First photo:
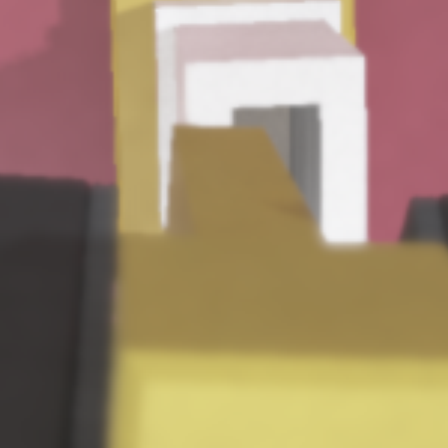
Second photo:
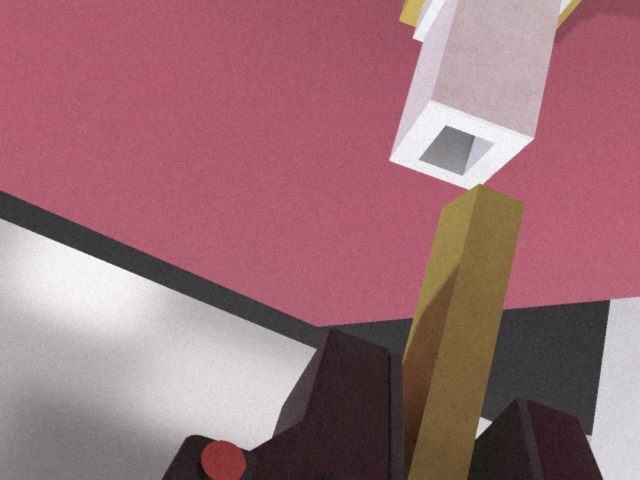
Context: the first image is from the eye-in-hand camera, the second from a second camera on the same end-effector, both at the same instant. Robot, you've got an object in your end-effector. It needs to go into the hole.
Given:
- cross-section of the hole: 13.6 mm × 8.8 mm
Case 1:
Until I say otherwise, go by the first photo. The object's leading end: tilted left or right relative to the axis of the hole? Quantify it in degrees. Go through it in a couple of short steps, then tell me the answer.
Leading end at (213, 196)
50 mm back along its center line: (267, 385)
If it were straight, that would be at (262, 399)
The difference has a component of 4.4 px right
At about 17.01 px/mm, that's 4.4 / 17.01 = 0.3 mm
Its tail end leans asin(0.3 / 50) = 0° that way
Answer: 0°
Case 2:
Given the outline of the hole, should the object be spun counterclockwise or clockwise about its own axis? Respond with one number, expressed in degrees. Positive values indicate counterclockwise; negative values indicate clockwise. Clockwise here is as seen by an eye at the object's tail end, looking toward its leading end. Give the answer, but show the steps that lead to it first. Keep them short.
Across its leading end, its midline runs from (167, 194) to (258, 198)
Matched to the hole, that would run from (167, 198) to (258, 194)
So it's rolled about 5° clockwise
Answer: 5
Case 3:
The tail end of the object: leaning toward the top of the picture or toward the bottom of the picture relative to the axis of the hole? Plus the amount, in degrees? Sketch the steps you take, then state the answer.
Leading end at (213, 196)
50 mm back along its center line: (267, 385)
If it were straight, that would be at (262, 399)
The difference has a component of 14.0 px toward the top of the picture
At about 15.7 px/mm, that's 14.0 / 15.7 = 0.9 mm
Its tail end leans asin(0.9 / 50) = 1° that way, so its leading end points toward the bottom of the picture
Answer: Up, 1°
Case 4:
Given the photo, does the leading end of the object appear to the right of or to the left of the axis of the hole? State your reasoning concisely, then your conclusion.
Leading end at (213, 196), hole at (277, 173)
Gap along the axis ≈ 7.9 mm
Pushed straight in, it lands at (208, 176)
Its miss has a component of 69.1 px left
Scale that way ≈ 10.3 px/mm
Offset = 69.1 / 10.3 = 6.7 mm
Answer: Left
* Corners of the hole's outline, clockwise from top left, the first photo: (230, 107), (321, 103), (322, 238), (233, 243)
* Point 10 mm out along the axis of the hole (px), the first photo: (288, 198)
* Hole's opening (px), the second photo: (454, 152)
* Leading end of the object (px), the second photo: (481, 205)
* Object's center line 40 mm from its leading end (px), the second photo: (424, 444)
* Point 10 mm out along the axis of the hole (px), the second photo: (442, 203)
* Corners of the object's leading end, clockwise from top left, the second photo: (442, 207), (479, 183), (525, 202), (483, 225)
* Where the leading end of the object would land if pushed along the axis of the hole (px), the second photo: (490, 165)
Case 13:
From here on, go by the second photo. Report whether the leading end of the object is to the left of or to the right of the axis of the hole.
Right
